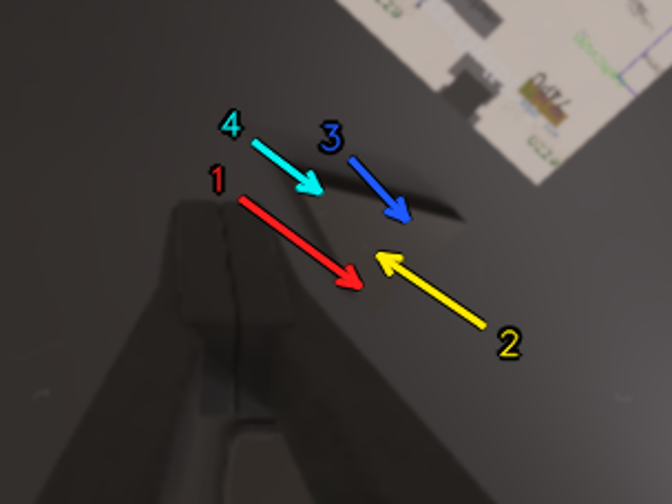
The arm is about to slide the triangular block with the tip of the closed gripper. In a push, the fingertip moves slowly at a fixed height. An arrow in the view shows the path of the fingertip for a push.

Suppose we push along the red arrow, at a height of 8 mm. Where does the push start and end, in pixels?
From (242, 199) to (358, 285)

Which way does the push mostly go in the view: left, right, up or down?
right

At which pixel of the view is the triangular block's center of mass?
(372, 233)

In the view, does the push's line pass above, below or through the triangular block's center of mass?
Below it

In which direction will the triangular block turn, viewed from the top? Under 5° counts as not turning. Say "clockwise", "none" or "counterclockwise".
counterclockwise
